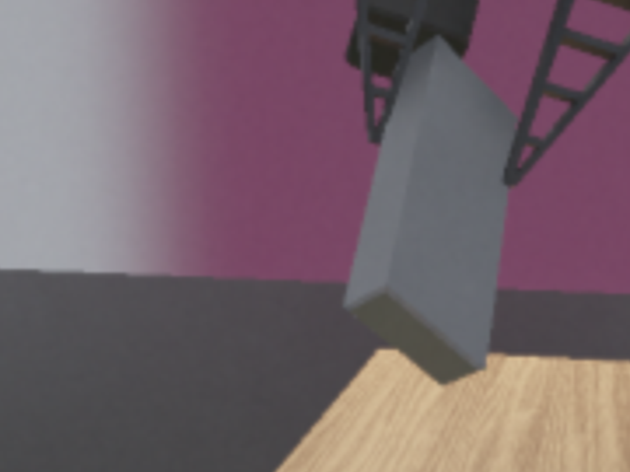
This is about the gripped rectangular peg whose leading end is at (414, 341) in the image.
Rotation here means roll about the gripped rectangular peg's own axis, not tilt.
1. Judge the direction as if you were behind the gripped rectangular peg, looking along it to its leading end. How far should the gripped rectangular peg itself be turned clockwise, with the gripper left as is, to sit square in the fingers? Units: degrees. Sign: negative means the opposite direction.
+30.7
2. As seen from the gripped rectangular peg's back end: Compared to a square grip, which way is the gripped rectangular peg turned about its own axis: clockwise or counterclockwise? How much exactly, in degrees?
30.7° counterclockwise
